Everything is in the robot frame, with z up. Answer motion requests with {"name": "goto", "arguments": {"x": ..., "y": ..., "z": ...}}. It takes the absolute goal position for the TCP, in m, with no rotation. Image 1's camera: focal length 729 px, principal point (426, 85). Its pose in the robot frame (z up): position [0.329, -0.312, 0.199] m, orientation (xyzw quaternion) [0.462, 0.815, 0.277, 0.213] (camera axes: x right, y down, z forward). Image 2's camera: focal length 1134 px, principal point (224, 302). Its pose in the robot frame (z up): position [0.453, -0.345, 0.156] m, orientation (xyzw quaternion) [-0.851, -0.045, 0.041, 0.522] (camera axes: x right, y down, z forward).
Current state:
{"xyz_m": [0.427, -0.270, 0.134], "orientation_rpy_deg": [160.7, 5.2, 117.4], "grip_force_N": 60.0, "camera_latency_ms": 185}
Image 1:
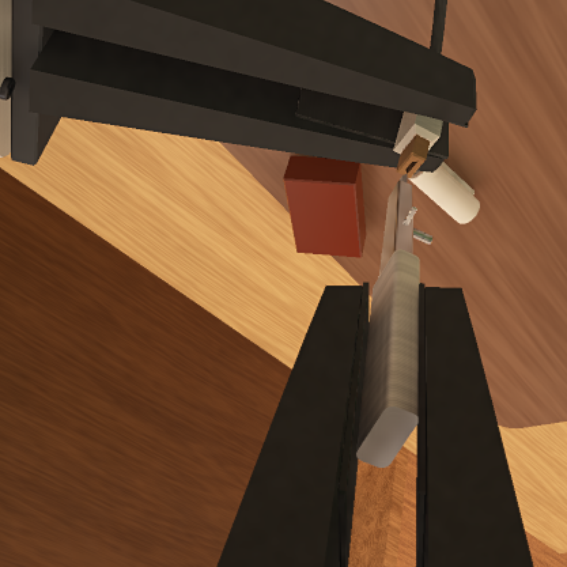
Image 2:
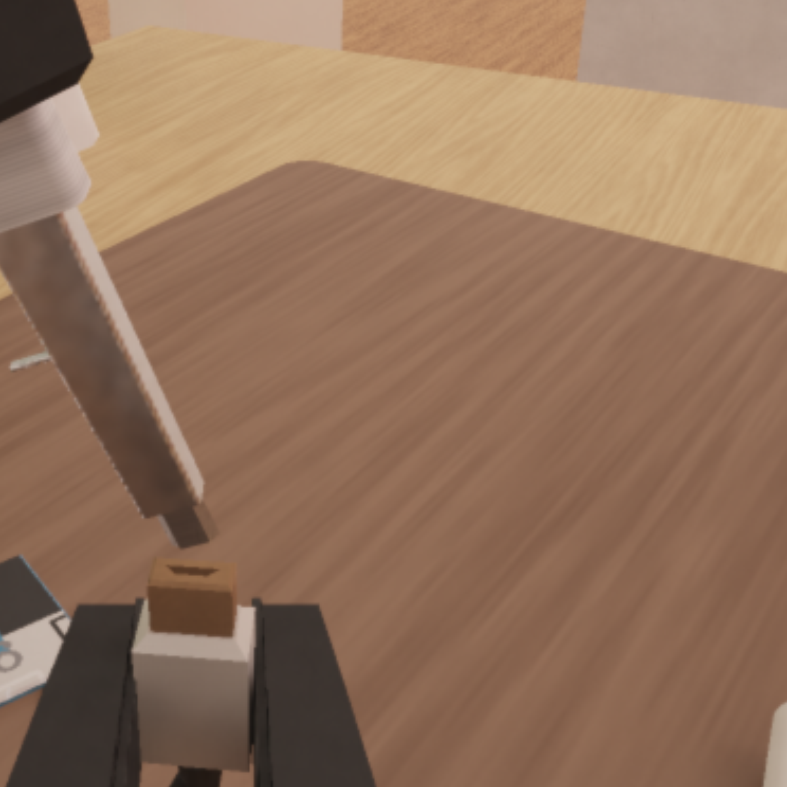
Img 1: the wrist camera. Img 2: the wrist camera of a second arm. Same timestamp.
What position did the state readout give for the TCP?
[0.427, -0.270, 0.134]
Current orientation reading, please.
[160.7, 5.2, 117.4]
